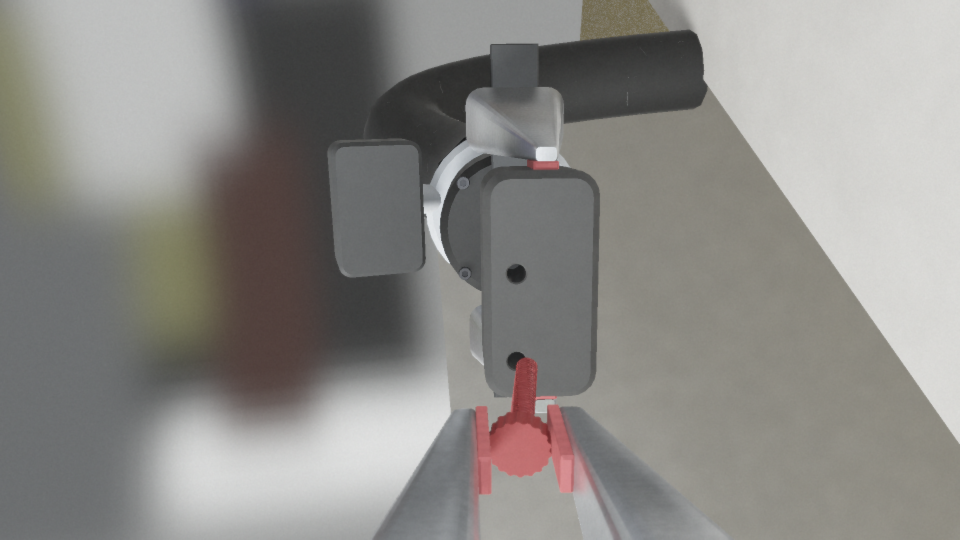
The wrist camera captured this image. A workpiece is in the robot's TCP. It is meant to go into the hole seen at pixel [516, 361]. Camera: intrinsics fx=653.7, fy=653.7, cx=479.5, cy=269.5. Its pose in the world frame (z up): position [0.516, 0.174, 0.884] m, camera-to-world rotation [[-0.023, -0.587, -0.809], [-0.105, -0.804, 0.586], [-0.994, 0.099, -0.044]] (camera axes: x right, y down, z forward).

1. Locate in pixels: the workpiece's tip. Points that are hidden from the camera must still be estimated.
(527, 366)

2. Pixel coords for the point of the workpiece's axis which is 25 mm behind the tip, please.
(519, 446)

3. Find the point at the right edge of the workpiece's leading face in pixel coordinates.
(537, 364)

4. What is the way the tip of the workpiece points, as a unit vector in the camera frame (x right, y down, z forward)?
[0.11, -0.34, 0.93]

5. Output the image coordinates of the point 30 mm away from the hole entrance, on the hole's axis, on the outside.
(529, 416)

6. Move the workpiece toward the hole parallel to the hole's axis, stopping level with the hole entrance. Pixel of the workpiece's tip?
(516, 327)

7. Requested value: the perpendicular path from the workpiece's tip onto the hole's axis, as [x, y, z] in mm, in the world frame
[-5.8, -5.4, 0.5]

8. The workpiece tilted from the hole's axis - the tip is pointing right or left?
right

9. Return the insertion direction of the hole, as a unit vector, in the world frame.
[-0.68, 0.73, -0.04]

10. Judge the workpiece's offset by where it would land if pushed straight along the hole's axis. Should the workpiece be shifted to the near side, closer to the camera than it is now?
No

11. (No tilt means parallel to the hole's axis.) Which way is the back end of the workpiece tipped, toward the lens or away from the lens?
Away from the lens

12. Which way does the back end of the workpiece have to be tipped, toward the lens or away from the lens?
Toward the lens

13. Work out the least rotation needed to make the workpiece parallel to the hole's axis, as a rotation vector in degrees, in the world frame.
[6, 6, 8]
